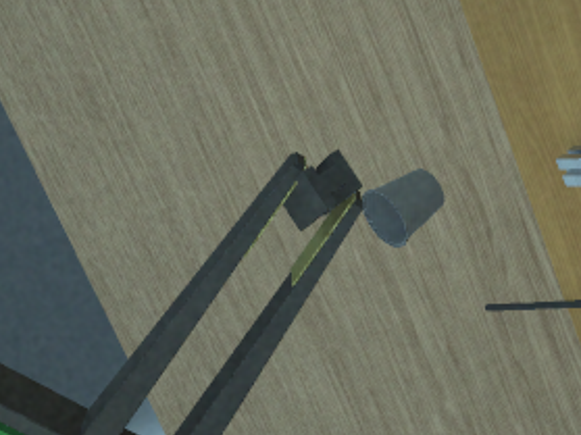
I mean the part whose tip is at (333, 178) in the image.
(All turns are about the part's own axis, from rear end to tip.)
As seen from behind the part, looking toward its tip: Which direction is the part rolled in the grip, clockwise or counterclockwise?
counterclockwise

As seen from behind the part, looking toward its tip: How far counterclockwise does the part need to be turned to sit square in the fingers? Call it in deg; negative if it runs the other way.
-29.2

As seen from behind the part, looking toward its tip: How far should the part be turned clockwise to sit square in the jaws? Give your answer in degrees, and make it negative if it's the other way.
29.2
